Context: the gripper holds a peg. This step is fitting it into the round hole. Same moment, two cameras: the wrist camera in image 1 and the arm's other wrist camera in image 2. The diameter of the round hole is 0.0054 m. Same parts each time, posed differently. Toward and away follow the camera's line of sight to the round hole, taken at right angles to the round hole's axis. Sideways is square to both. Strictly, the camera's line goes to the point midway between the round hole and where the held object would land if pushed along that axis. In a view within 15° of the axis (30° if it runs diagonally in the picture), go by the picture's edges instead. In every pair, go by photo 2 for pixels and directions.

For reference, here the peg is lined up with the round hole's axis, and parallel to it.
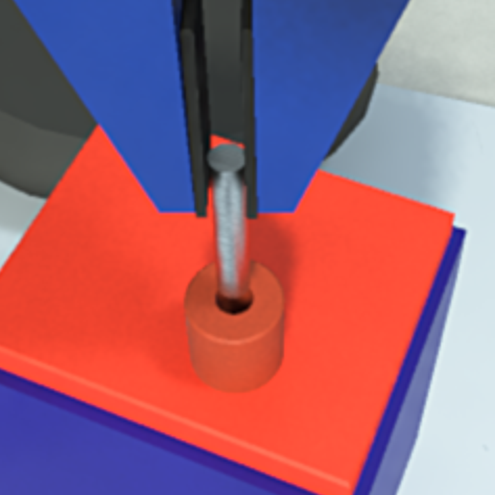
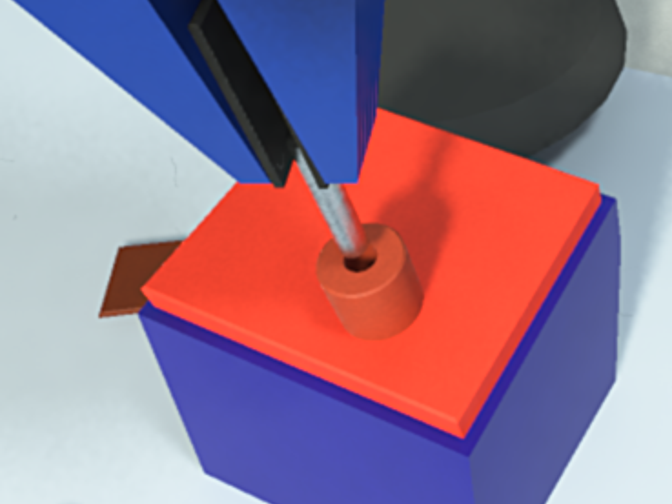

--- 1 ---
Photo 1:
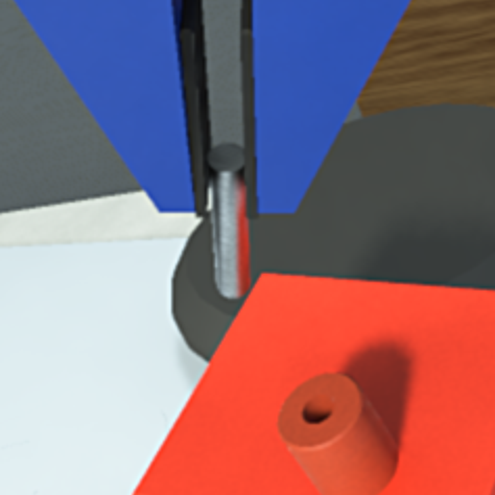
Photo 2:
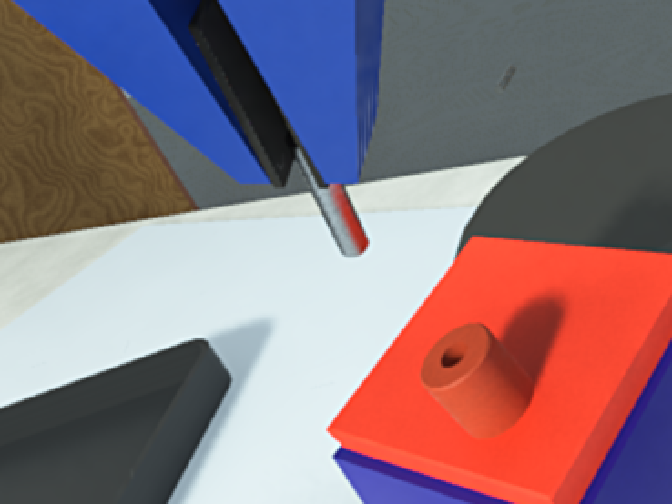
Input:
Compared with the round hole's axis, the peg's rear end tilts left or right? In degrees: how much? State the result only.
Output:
10° right
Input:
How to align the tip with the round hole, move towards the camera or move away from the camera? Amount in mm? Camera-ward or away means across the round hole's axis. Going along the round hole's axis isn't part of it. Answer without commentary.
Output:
0.1 mm towards
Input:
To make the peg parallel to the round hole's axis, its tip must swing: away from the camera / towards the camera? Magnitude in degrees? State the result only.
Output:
27° towards
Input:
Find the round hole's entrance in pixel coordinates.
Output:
(454,354)
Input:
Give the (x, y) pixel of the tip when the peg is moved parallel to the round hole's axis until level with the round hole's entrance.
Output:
(454,354)

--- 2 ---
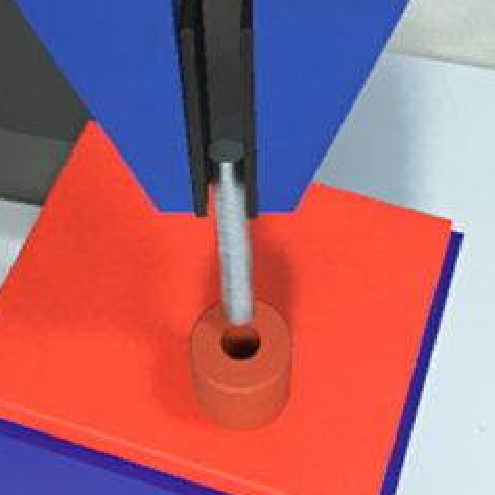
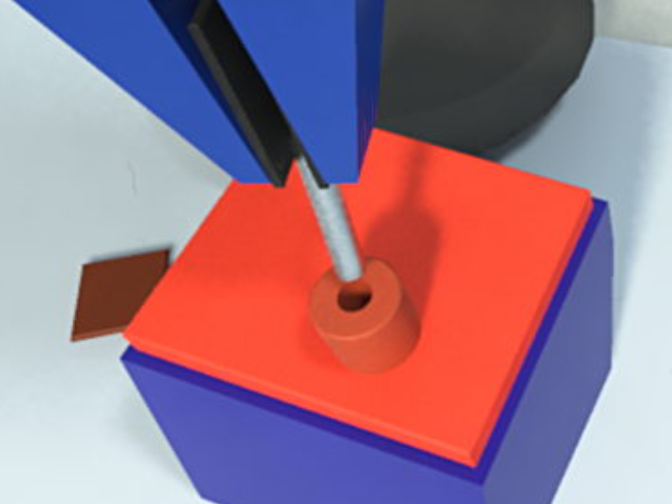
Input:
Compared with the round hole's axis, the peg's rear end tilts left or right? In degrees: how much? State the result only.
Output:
9° right
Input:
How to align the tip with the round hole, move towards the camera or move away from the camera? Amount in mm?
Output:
2.5 mm towards
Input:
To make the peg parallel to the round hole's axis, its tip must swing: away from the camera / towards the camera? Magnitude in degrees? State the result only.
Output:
15° away
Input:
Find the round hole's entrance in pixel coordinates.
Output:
(354,296)
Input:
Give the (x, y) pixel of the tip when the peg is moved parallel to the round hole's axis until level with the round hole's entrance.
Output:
(356,278)

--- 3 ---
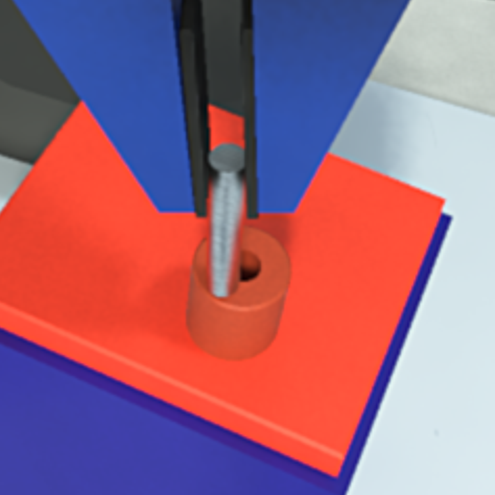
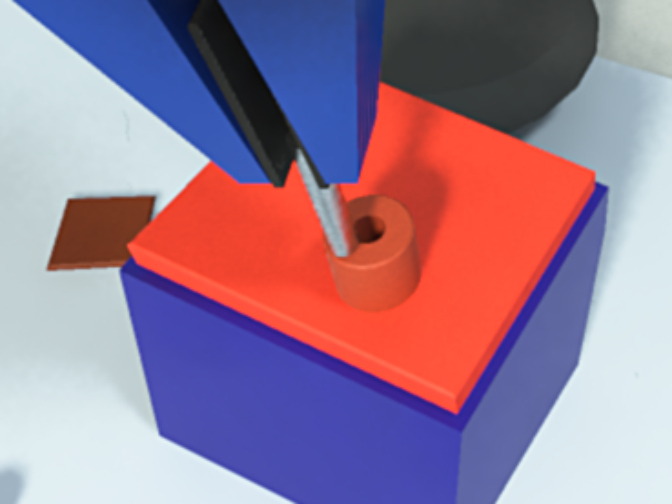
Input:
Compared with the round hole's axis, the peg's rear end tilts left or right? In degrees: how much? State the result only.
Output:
3° left
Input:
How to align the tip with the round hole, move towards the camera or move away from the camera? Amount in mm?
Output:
2.1 mm away
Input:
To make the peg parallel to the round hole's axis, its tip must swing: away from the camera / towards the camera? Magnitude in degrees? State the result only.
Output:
2° away
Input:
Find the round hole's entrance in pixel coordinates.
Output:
(368,229)
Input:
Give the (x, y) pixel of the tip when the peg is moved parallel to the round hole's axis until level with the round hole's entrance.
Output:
(345,247)

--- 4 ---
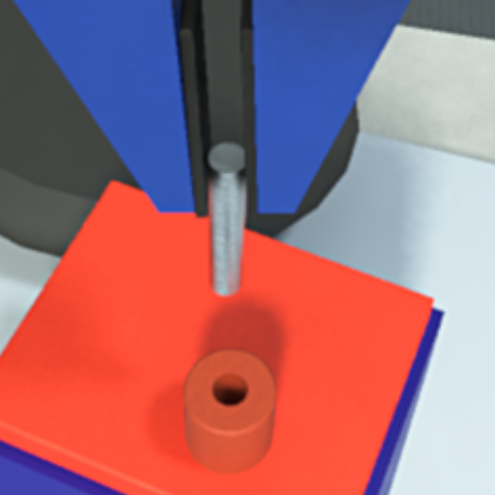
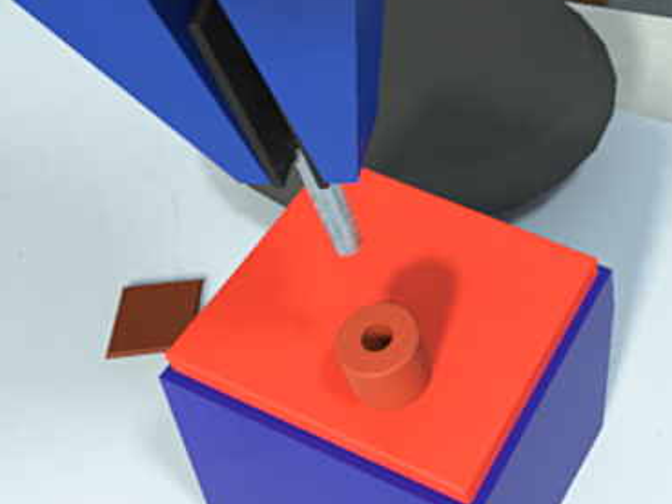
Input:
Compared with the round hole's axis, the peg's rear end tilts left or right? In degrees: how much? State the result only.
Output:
0°
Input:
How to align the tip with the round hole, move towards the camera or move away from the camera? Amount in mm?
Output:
4.5 mm towards
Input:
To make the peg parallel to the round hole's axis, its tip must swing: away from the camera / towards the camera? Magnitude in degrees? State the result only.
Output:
0°
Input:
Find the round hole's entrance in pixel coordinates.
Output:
(377,337)
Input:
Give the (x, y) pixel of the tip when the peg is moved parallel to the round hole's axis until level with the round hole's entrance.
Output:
(377,312)
